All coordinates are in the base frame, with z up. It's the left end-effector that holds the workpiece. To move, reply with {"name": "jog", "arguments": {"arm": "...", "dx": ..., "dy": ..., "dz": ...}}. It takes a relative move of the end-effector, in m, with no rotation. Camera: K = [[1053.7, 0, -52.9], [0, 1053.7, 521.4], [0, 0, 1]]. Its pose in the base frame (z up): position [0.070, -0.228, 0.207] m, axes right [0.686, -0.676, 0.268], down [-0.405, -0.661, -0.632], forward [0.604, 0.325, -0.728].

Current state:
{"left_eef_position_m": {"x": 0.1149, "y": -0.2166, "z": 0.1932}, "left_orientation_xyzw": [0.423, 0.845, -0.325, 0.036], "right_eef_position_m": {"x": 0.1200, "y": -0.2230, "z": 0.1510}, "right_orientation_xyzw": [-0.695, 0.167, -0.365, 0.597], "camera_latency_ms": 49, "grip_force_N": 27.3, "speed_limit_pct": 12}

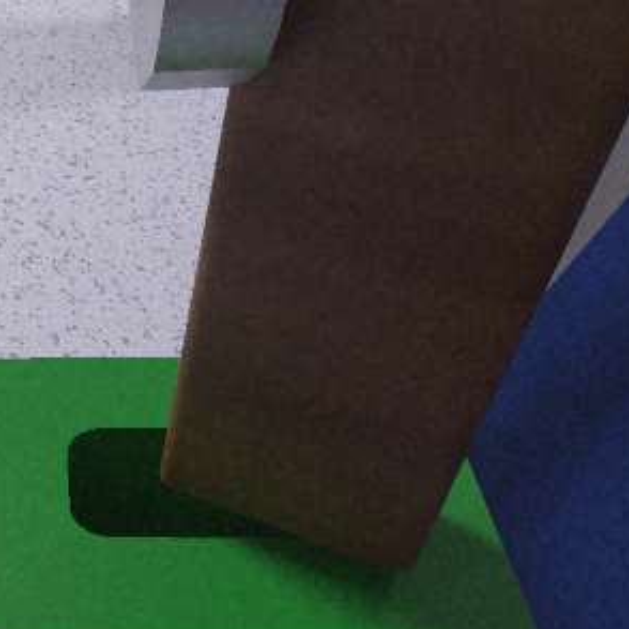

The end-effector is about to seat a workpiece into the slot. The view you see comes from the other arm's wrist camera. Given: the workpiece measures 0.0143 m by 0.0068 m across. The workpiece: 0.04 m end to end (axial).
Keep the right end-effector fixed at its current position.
{"name": "jog", "arguments": {"arm": "right", "dx": 0.0000, "dy": 0.0000, "dz": 0.0000}}

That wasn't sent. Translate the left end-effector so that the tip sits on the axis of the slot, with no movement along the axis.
{"name": "jog", "arguments": {"arm": "left", "dx": -0.0015, "dy": 0.0042, "dz": -0.0013}}
